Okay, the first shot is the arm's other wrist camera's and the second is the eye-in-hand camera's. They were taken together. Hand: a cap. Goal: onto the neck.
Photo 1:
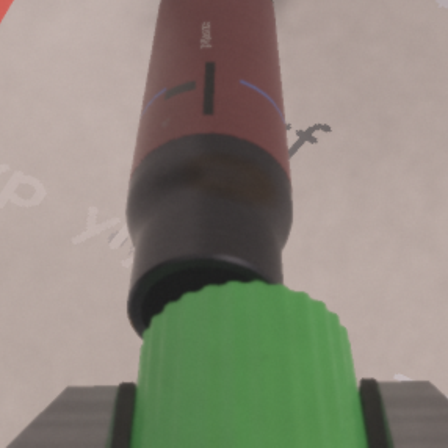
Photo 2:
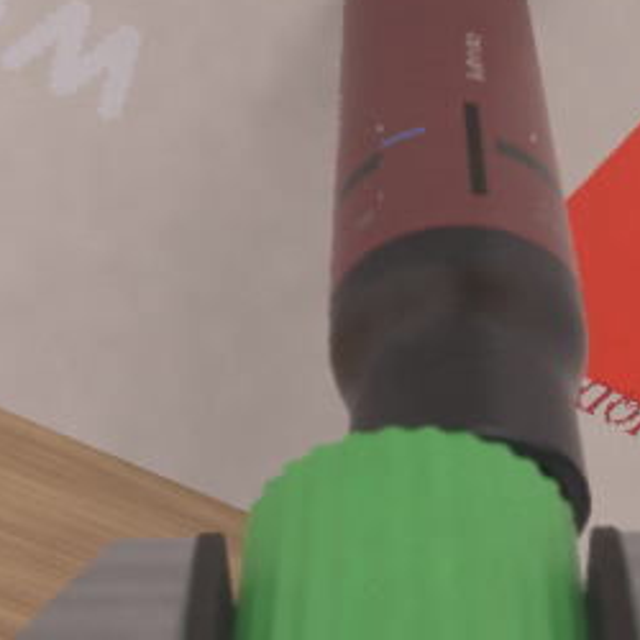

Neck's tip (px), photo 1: (206,313)
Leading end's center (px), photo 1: (245,353)
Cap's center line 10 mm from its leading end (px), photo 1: (247,432)
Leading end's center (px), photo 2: (410,542)
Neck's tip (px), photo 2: (469,514)
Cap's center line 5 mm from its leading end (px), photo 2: (410,602)
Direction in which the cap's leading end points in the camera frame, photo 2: [0.01, -0.51, 0.86]
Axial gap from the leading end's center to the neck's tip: 4.1 mm
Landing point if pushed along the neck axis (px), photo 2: (409,496)
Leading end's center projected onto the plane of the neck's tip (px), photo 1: (245,325)
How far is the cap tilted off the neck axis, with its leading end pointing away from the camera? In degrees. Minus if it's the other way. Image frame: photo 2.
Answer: 1
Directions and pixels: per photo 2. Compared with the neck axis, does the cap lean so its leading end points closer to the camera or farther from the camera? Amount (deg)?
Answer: 1° farther
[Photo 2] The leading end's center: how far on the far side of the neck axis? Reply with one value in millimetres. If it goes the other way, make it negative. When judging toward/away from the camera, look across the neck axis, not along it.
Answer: -2.4
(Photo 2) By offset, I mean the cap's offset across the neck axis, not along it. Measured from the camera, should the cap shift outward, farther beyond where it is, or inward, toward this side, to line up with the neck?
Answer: Outward
